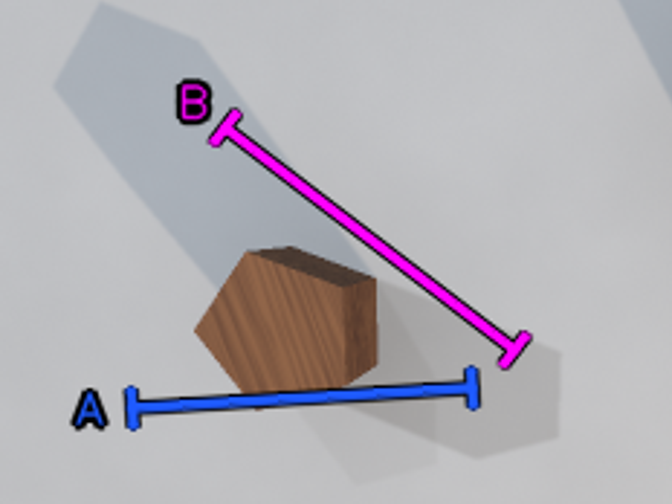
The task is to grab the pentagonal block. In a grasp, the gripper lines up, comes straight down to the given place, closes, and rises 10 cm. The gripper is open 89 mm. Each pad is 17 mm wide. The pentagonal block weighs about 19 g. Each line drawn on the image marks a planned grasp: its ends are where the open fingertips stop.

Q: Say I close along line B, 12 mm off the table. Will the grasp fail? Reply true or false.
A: true
